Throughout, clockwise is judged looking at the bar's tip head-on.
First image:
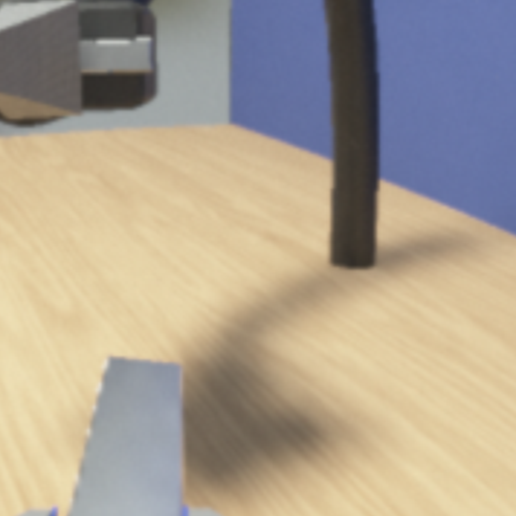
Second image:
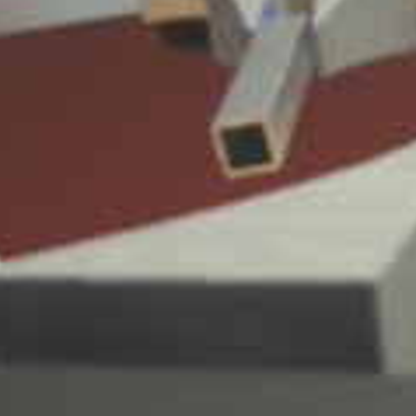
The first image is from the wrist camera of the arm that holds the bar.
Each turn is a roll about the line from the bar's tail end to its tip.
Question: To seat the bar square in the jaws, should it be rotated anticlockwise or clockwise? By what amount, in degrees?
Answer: Clockwise, 7°
